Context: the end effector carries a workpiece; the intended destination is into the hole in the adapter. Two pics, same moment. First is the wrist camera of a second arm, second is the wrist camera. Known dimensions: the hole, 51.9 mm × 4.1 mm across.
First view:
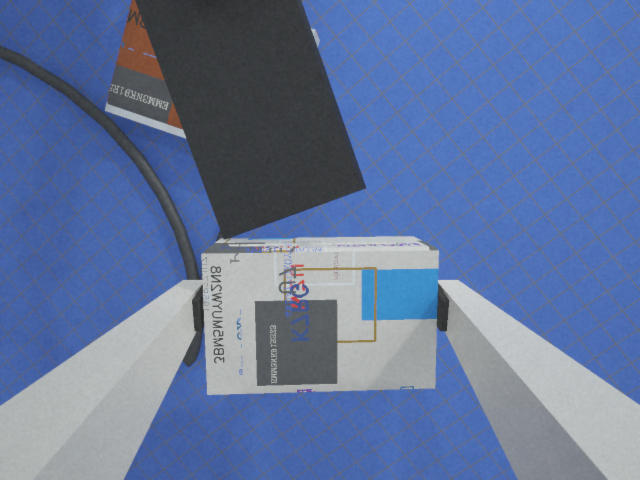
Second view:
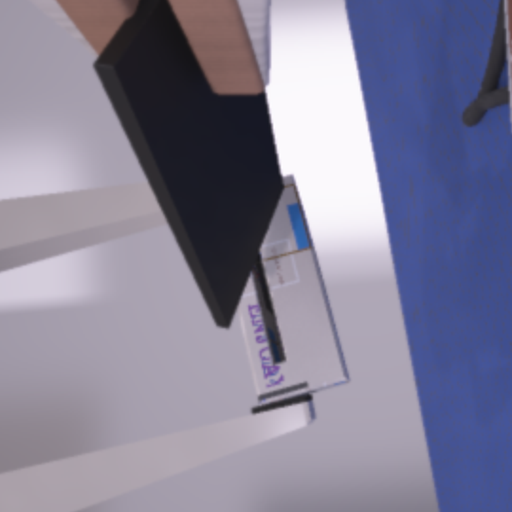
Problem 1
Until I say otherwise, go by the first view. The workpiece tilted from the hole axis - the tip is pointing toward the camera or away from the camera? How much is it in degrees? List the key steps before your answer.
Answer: If it were straight, the workpiece would be seen about 86° from end-on
It's seen about 91° from end-on
Its back end leans 91 - 86 = 5° away from the camera, so its tip points toward the camera
Answer: Toward, 5°
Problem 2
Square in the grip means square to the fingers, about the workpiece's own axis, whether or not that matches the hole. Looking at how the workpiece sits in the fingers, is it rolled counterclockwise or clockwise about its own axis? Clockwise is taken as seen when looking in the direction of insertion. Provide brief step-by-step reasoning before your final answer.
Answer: Across its tip, its midline runs from (227,238) to (364,189)
Square in the fingers, that would run from (217,242) to (369,187)
So it's rolled about 13° clockwise
Answer: Clockwise
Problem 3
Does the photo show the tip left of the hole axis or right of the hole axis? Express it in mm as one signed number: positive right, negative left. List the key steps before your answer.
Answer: Tip at (289,216), hole at (313,244)
Gap along the axis ≈ 8.7 mm
Pushed straight in, it lands at (290,244)
Its miss has a component of 23.2 px left
Scale that way ≈ 3.25 px/mm
Offset = 23.2 / 3.25 = 7.1 mm
Answer: -7.1
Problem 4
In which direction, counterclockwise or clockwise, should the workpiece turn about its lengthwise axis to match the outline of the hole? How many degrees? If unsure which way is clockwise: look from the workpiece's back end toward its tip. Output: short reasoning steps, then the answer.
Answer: Across its tip, its midline runs from (227,238) to (364,189)
Matched to the hole, that would run from (210,244) to (368,187)
So it's rolled about 29° clockwise
Answer: Counterclockwise, 29°
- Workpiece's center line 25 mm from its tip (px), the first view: (261,138)
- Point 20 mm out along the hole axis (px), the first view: (312,178)
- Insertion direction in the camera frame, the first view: [0.01, 0.99, 0.13]
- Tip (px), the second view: (253,252)
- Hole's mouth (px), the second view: (260,280)
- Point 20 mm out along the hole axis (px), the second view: (249,267)
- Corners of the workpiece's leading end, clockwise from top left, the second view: (274,186), (284,187), (229,329), (216,326)
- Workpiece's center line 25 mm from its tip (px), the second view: (238,202)
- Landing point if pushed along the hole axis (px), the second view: (257,258)
